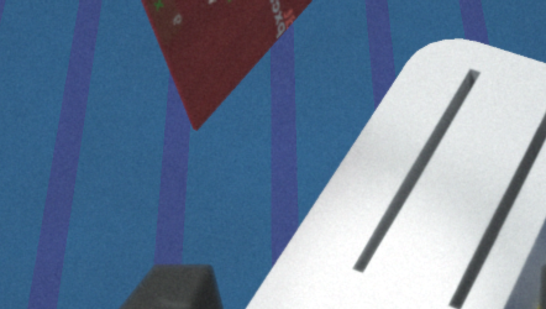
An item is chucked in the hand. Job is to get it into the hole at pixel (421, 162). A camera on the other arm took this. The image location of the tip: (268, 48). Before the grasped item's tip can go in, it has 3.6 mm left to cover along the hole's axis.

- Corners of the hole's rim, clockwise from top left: (470, 68), (481, 72), (363, 274), (350, 269)
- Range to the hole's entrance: 16.2 cm
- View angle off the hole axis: 39.2 deg
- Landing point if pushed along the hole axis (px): (272, 61)
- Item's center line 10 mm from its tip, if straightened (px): (257, 10)

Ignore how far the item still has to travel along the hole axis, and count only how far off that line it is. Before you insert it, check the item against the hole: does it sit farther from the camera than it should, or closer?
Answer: Farther

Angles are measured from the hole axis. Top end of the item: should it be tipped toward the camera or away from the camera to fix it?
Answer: toward

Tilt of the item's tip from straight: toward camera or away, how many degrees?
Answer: Toward, 4.8°
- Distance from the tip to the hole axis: 43.2 mm
